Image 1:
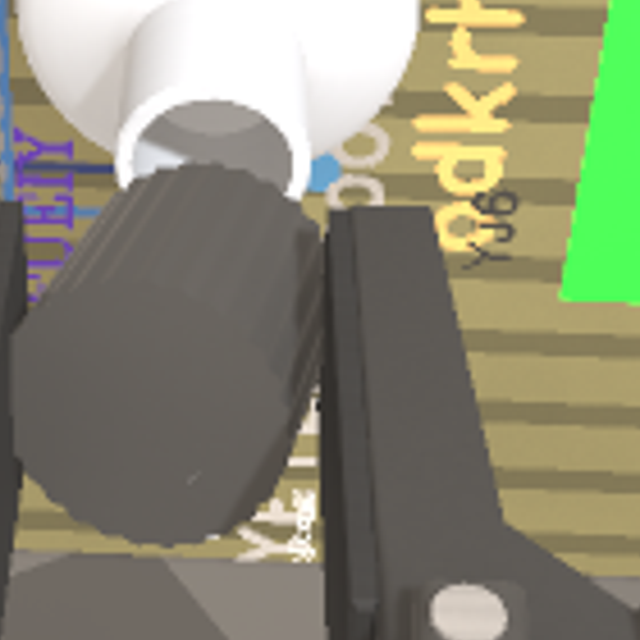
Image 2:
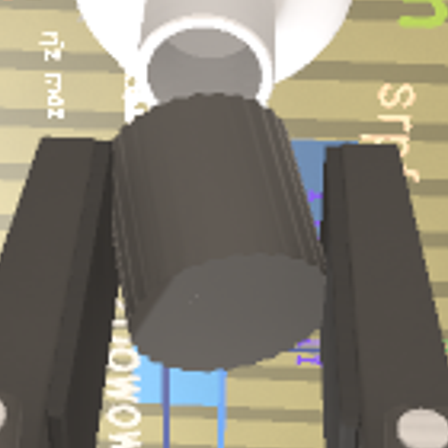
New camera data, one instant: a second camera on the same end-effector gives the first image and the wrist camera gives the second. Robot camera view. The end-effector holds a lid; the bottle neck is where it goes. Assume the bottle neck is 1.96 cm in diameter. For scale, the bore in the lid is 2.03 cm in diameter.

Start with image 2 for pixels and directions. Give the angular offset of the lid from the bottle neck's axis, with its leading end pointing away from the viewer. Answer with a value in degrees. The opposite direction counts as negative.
-12
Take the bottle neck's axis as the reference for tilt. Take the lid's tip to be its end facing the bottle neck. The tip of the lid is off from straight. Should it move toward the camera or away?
away
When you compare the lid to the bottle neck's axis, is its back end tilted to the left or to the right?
right
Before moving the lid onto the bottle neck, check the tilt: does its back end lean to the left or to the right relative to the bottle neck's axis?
right
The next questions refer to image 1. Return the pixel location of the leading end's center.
(210, 284)
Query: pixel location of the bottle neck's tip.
(212, 166)
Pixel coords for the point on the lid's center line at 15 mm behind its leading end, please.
(168, 363)
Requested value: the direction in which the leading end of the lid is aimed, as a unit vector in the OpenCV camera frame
[0.27, -0.32, 0.91]
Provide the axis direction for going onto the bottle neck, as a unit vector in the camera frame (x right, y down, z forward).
[0.05, -0.54, 0.84]
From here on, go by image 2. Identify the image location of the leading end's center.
(196, 156)
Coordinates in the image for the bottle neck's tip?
(204, 76)
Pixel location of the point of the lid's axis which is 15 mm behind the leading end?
(218, 253)
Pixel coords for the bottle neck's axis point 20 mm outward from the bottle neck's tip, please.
(197, 165)
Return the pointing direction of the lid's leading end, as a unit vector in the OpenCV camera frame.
[-0.17, -0.70, 0.69]
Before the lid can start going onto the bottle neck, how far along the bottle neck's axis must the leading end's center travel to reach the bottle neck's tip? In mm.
18 mm
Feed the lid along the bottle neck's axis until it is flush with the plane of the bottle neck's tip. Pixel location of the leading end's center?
(203, 76)
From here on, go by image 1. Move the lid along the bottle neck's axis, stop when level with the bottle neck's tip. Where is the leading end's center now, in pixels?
(214, 165)
